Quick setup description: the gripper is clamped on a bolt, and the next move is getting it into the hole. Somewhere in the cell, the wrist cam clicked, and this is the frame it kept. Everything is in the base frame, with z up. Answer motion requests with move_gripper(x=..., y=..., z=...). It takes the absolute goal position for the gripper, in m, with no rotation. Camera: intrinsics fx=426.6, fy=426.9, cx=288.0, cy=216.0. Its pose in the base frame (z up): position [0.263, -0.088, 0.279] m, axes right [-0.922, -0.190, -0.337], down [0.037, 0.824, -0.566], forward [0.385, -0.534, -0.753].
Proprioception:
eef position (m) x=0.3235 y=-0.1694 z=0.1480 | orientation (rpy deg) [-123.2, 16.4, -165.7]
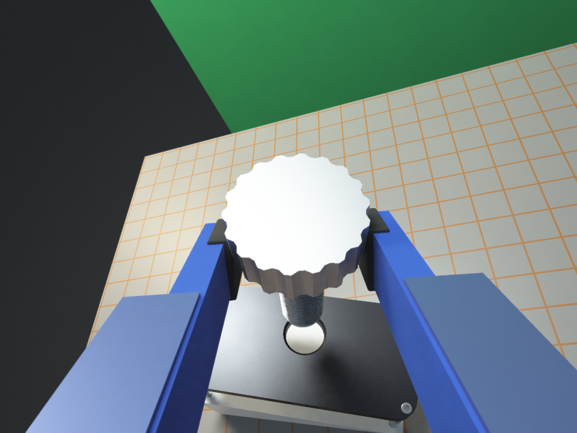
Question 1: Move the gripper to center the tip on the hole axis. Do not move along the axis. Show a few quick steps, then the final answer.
Now at x=0.3235 y=-0.1694 z=0.1480
Move by x=0.0001 y=-0.0006 z=0.0000
x: 0.3235 + 0.0001 = 0.3236
y: -0.1694 - 0.0006 = -0.1700
z: 0.1480 + 0.0000 = 0.1480
Answer: move_gripper(x=0.3236, y=-0.1700, z=0.1480)
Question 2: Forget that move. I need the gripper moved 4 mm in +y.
move_gripper(x=0.3235, y=-0.1654, z=0.1480)
